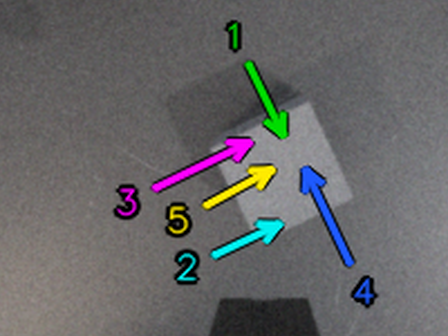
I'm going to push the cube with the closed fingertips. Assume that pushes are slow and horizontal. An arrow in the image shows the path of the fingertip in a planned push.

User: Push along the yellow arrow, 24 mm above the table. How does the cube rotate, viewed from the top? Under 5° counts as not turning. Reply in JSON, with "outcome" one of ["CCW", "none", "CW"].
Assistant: {"outcome": "none"}
